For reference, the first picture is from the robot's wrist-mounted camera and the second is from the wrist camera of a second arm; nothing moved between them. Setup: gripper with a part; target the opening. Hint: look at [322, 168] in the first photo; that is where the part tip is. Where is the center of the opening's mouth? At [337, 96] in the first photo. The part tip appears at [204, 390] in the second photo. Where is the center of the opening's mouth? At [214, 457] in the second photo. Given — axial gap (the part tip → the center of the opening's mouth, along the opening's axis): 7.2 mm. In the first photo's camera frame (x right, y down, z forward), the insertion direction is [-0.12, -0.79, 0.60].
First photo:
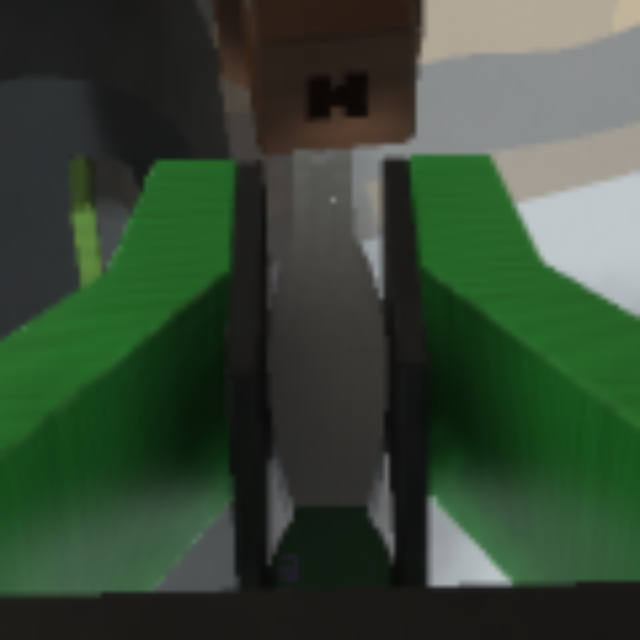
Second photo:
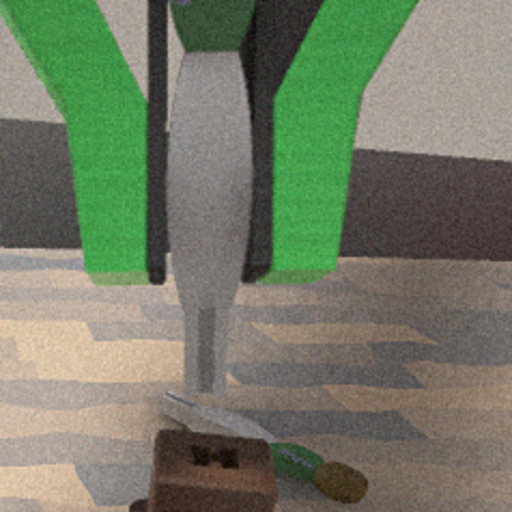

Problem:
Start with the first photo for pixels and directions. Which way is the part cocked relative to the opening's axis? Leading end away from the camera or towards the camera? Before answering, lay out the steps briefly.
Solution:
Leading end at [322, 168]
30 mm back along its center line: [330, 494]
If it were straight, that would be at [380, 510]
The difference has a component of 20.7 px towards the camera
At about 8.65 px/mm, that's 20.7 / 8.65 = 2.4 mm
Its rear end leans asin(2.4 / 30) = 5° that way, so its leading end points away from the camera
So: away

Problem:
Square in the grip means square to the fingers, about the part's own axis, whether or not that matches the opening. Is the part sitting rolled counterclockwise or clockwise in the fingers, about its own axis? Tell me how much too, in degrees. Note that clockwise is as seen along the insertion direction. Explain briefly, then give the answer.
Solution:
Across its leading end, its midline runs from [294, 169] to [351, 168]
Square in the fingers, that would run from [294, 169] to [351, 168]
So it's rolled about 0°
So: 0°

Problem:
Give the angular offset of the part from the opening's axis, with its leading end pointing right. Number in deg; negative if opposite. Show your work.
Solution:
Leading end at [322, 168]
30 mm back along its center line: [330, 494]
If it were straight, that would be at [380, 510]
The difference has a component of 46.3 px left
At about 15.69 px/mm, that's 46.3 / 15.69 = 3.0 mm
Its rear end leans asin(3.0 / 30) = 6° that way, so its leading end points right
So: 6
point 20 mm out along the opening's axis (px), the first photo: [373, 301]
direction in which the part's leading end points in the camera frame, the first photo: [-0.01, -0.75, 0.66]
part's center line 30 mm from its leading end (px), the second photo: [210, 78]
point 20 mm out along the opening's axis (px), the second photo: [242, 270]
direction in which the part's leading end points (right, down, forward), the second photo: [0.04, 0.93, 0.36]
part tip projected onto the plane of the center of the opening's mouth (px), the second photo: [195, 454]
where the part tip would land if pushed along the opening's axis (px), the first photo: [310, 98]
